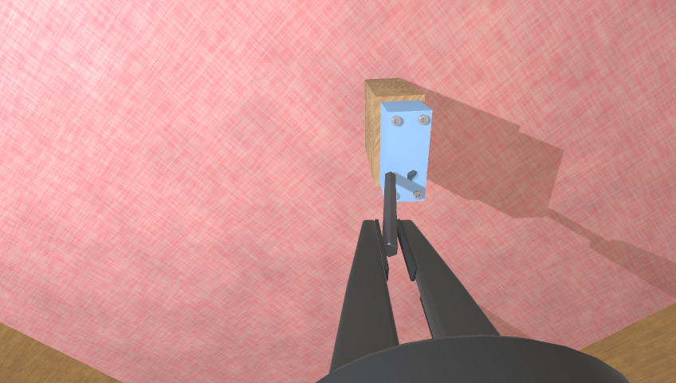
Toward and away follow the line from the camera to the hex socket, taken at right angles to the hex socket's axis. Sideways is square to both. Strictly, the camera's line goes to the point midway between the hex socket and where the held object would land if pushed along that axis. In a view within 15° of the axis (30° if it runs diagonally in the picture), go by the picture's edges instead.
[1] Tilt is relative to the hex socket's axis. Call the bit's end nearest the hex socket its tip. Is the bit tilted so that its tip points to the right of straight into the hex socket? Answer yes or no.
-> yes
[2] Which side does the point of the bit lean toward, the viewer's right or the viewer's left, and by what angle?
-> The viewer's right, 8°
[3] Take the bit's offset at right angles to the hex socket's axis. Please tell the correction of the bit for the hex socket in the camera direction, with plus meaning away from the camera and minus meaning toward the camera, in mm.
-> +7.4 mm
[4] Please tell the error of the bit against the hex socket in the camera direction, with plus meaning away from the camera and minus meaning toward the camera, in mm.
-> -7.4 mm
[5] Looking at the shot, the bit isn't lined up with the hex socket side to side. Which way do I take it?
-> Right
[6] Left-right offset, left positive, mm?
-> 14.1 mm
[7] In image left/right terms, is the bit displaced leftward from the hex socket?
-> Yes
